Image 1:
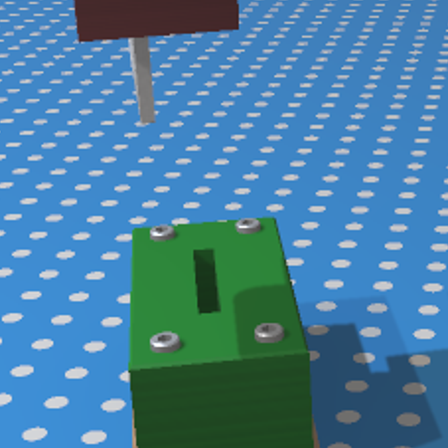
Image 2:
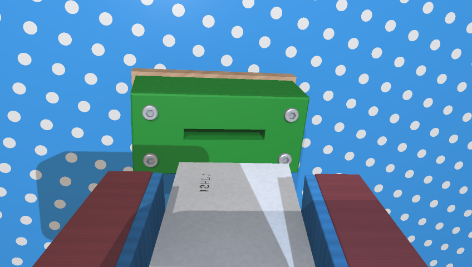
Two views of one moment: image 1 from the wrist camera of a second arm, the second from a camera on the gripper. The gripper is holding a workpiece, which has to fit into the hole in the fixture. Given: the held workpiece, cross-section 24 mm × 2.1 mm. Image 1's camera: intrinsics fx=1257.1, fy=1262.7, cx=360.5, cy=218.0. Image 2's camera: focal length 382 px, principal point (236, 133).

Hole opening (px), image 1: (206, 279)
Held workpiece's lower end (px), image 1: (142, 89)
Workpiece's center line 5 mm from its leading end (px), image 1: (139, 59)
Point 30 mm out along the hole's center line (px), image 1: (193, 107)
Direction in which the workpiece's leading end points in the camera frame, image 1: [-0.01, 0.86, 0.52]
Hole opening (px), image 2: (224, 134)
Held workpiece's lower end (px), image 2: (233, 166)
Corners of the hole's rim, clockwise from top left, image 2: (183, 128), (265, 129), (264, 140), (183, 139)
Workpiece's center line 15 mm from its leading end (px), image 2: (233, 205)
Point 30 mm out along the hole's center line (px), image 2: (241, 185)
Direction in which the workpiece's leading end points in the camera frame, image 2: [0.00, -0.41, 0.91]
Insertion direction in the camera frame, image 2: [-0.16, -0.40, 0.90]
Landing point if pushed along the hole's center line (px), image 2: (216, 111)
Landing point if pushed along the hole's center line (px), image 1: (161, 291)

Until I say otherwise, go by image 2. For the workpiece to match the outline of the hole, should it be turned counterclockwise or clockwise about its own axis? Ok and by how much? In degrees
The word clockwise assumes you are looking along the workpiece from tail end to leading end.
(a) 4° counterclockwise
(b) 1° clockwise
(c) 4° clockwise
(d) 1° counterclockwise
c

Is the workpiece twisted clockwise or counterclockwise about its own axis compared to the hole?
Counterclockwise

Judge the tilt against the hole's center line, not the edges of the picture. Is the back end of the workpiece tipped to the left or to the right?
left

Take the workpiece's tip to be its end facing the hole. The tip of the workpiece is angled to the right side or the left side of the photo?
It is angled to the right side.

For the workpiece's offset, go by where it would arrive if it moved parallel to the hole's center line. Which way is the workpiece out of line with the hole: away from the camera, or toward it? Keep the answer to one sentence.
It is out of line toward the camera.

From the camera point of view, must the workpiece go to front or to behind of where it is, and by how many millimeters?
To behind, 8.2 mm

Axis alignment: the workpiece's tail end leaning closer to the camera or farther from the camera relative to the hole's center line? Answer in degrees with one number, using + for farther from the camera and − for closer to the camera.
-3

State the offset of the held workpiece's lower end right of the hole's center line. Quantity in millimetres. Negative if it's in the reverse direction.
-0.3
